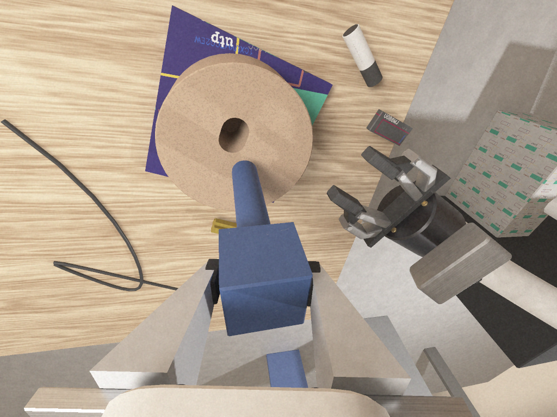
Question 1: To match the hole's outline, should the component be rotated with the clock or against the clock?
with

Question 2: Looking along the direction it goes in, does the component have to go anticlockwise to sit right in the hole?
No

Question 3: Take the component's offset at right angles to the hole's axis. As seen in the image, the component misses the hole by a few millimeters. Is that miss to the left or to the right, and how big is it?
To the right, 3.6 mm

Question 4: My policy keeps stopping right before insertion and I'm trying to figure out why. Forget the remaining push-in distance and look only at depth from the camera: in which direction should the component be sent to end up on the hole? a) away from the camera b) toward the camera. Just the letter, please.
b

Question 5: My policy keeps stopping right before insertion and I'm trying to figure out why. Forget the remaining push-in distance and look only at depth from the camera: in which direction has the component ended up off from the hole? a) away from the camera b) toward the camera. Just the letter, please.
a

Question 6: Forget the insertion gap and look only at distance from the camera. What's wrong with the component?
Too far from the camera.
